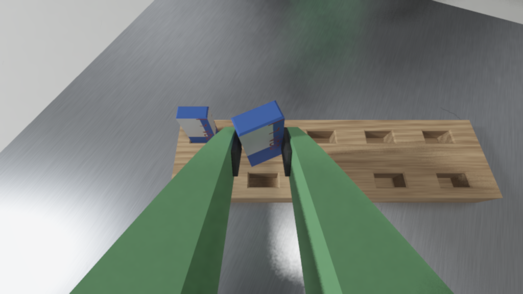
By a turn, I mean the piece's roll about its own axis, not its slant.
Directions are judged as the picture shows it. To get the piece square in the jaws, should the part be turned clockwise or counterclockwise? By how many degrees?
Clockwise, 22.9°
